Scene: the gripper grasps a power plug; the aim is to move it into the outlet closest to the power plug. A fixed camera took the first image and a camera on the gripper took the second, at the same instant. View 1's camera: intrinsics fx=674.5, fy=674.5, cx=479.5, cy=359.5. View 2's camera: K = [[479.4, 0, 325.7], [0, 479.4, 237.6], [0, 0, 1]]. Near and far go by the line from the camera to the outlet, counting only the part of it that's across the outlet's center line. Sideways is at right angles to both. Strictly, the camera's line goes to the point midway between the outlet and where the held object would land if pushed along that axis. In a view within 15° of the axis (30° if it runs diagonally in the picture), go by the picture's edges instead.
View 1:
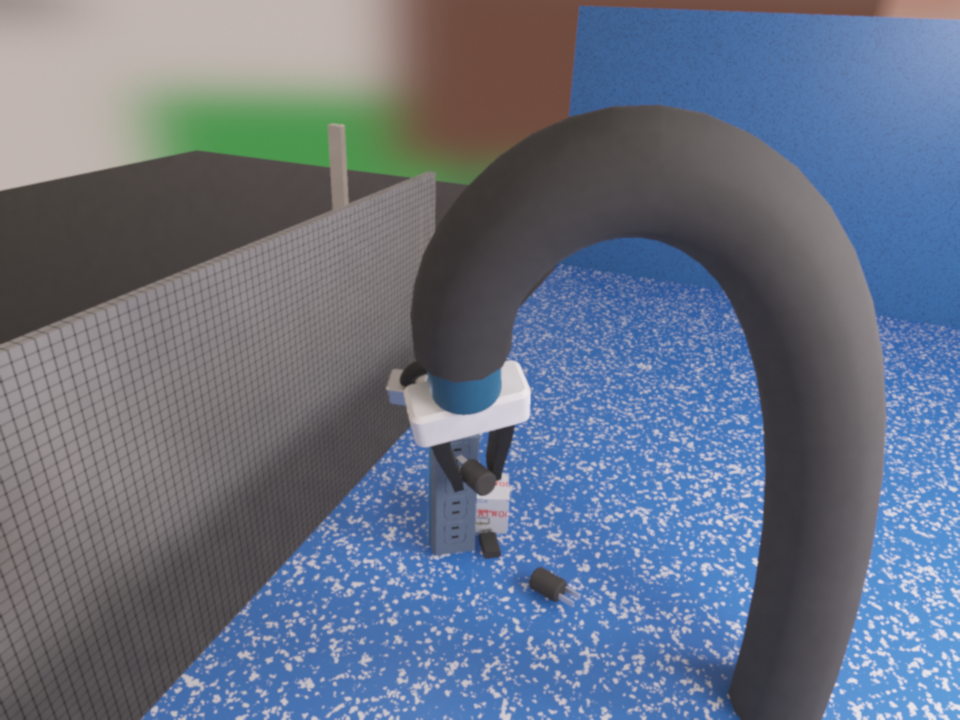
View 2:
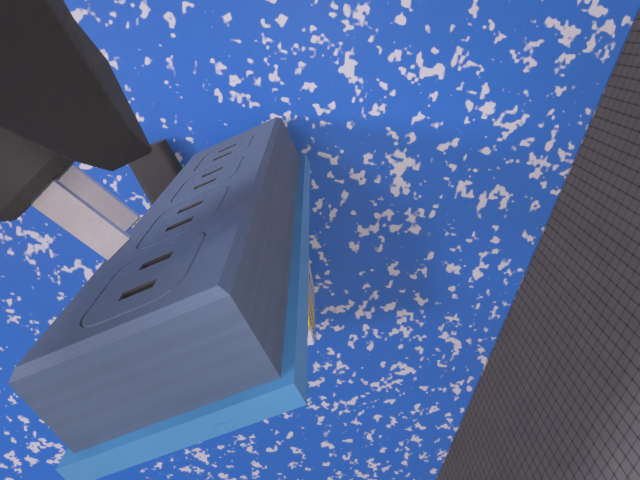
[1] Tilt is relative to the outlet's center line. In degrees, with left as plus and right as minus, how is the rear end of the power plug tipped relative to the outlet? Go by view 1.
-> -19°
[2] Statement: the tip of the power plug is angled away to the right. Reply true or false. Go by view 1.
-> false
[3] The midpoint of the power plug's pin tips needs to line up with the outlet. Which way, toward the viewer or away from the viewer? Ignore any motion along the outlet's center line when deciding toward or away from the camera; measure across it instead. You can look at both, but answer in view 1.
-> Toward
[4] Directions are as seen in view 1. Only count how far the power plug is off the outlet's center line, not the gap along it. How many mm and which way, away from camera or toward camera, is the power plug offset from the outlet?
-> 2 mm away from the camera.
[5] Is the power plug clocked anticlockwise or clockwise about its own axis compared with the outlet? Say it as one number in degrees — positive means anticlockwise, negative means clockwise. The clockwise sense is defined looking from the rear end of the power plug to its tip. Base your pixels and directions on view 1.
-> +11
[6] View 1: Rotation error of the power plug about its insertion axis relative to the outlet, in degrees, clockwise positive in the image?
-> -11
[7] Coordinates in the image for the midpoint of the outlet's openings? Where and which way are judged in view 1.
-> [457, 455]
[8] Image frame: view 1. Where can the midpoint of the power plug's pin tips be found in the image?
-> [459, 461]
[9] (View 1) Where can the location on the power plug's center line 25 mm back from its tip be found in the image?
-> [472, 472]
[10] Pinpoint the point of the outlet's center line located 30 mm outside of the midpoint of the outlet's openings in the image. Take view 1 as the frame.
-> [463, 472]
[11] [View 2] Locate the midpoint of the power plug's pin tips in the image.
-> [126, 237]
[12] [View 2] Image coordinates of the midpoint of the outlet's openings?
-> [147, 274]
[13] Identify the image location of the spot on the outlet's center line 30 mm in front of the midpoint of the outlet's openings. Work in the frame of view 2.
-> [61, 148]
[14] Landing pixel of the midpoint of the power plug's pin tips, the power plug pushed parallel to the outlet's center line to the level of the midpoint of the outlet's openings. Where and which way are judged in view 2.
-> [148, 270]
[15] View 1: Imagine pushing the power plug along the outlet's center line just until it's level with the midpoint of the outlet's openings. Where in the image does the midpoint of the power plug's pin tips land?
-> [457, 456]
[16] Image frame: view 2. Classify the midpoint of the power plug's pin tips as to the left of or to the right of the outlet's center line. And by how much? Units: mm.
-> 1 mm right
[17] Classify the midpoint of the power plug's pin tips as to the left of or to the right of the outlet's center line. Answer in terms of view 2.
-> Right
